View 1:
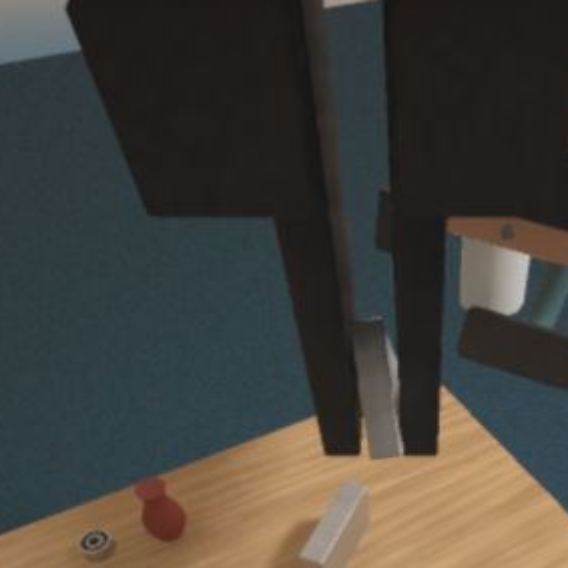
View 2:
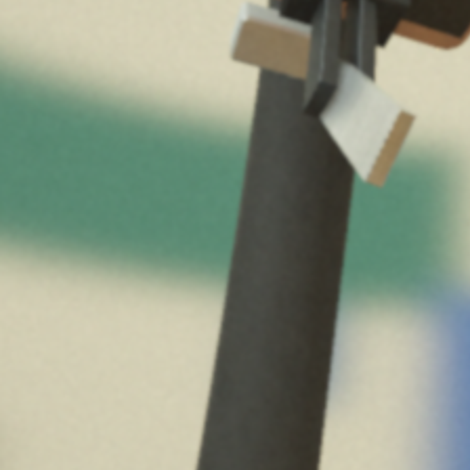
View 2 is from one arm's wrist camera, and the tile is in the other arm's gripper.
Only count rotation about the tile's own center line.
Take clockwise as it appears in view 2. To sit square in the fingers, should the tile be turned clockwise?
no
